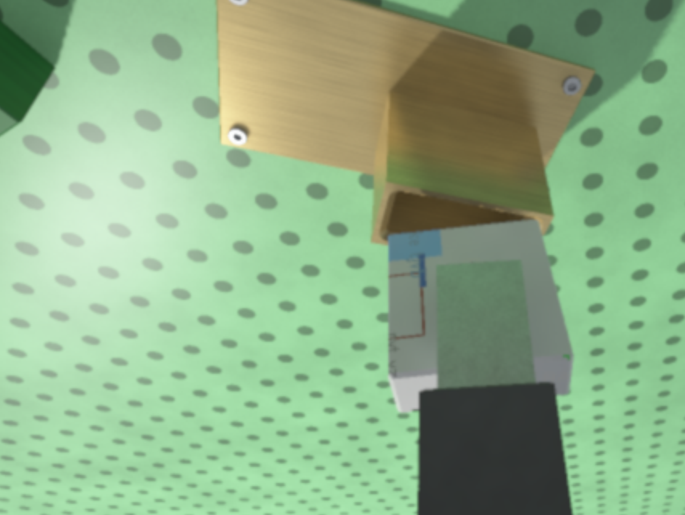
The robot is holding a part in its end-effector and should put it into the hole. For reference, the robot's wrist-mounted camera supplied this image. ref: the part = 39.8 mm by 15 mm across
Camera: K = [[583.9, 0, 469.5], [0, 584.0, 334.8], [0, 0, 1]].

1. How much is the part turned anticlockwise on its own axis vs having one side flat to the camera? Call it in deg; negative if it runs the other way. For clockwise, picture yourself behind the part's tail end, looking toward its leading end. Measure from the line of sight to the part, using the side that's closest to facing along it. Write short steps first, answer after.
Across its leading end, its midline runs from (395, 253) to (534, 239)
Square to the camera, that would run from (395, 255) to (534, 237)
So it's rolled about 2° clockwise
Answer: -2

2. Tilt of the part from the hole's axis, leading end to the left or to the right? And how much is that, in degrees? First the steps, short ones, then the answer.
Leading end at (464, 246)
10 mm back along its center line: (468, 271)
If it were straight, that would be at (466, 274)
The difference has a component of 1.4 px to the right
At about 3.82 px/mm, that's 1.4 / 3.82 = 0.4 mm
Its tail end leans asin(0.4 / 10) = 2° that way, so its leading end points to the left
Answer: 2° left

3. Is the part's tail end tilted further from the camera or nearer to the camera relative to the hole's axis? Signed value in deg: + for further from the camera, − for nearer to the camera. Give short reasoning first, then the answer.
Leading end at (464, 246)
10 mm back along its center line: (468, 271)
If it were straight, that would be at (466, 274)
The difference has a component of 2.4 px nearer to the camera
At about 2.52 px/mm, that's 2.4 / 2.52 = 1.0 mm
Its tail end leans asin(1.0 / 10) = 6° that way, so its leading end points further from the camera
Answer: -6

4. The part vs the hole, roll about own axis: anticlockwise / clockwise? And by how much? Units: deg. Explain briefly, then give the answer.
Across its leading end, its midline runs from (395, 253) to (534, 239)
Matched to the hole, that would run from (396, 234) to (529, 258)
So it's rolled about 21° anticlockwise
Answer: 21° anticlockwise
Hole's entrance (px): (461, 229)
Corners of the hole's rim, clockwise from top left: (396, 194), (537, 223), (517, 259), (385, 236)
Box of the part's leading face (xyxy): [391, 220, 534, 271]
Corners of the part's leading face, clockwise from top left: (391, 235), (534, 220), (533, 257), (399, 271)
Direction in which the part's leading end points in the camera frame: [-0.09, -0.76, 0.65]
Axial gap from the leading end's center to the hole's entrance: 9.3 mm
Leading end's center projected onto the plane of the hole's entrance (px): (463, 222)
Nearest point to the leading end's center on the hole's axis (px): (463, 253)
